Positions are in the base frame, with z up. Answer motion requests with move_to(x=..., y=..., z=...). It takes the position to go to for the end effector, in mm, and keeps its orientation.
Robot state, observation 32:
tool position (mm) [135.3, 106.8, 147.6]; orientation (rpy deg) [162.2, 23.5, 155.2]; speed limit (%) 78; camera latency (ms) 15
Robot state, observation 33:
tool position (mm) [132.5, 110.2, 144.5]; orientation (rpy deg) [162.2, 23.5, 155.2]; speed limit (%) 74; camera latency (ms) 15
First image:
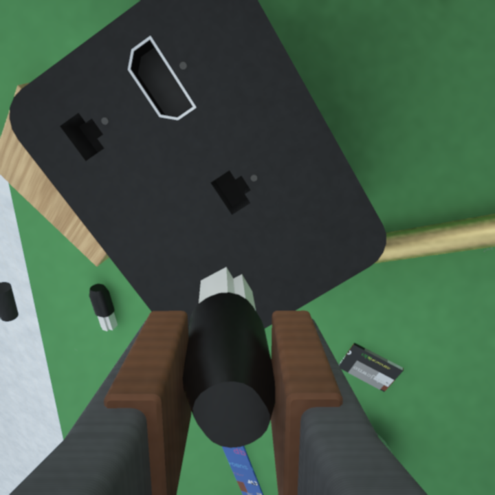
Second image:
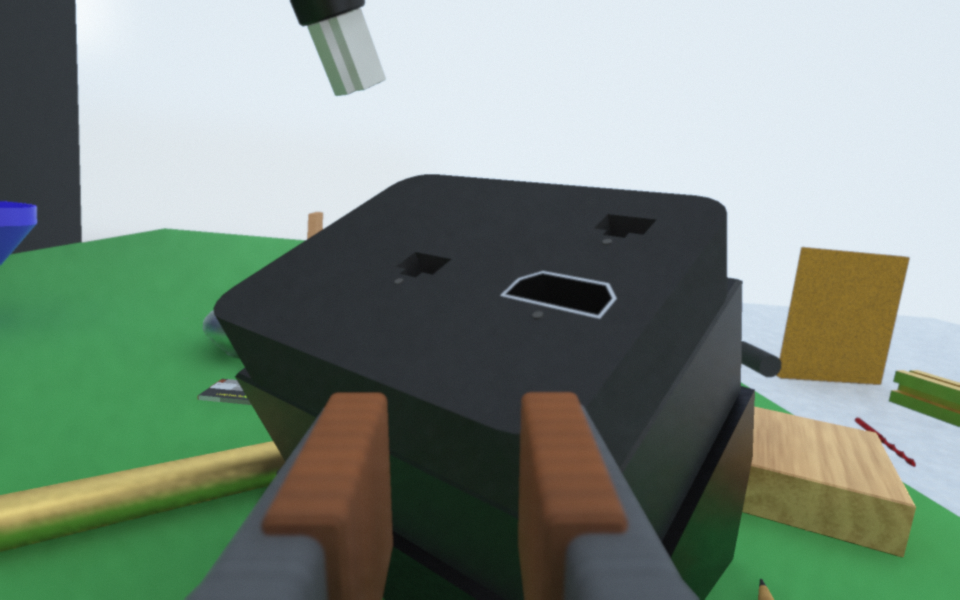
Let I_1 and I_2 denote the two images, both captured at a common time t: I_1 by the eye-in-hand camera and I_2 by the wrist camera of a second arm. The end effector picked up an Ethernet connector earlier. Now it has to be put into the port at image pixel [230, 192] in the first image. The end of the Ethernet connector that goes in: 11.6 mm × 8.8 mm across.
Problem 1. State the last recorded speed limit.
74%
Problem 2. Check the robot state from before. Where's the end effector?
[132.5, 110.2, 144.5]
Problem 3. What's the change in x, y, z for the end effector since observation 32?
[-2.8, 3.4, -3.1]
